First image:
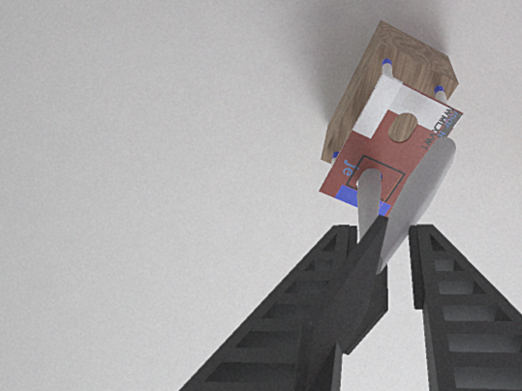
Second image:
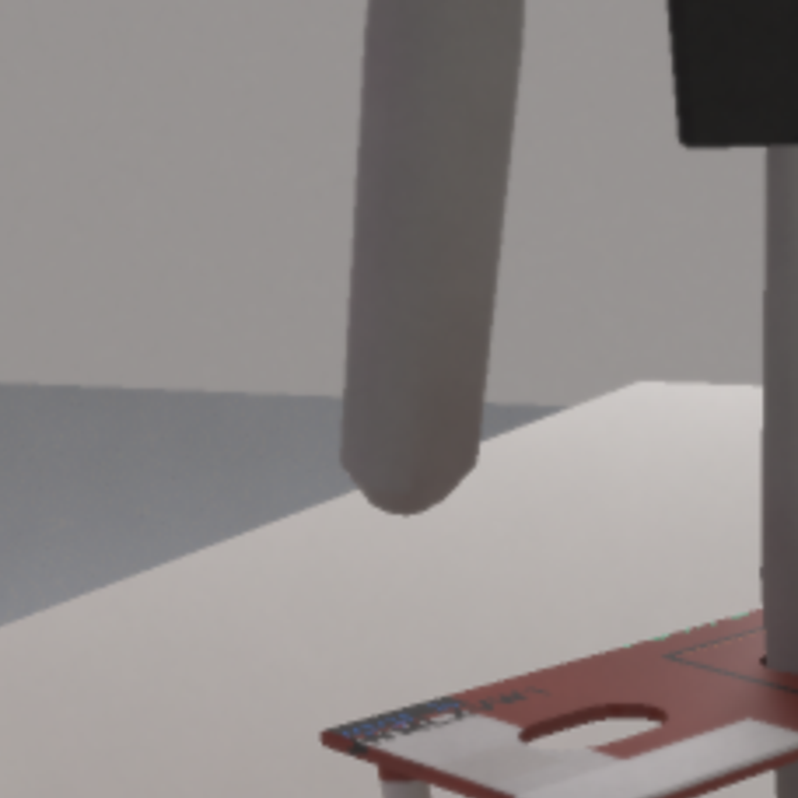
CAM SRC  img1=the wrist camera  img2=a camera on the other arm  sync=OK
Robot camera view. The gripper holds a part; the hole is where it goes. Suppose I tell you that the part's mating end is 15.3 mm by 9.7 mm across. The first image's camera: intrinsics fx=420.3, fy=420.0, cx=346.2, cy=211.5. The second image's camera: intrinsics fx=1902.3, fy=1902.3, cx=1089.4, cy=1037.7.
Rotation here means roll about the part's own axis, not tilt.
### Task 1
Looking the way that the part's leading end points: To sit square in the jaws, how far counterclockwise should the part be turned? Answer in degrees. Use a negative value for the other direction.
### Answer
12
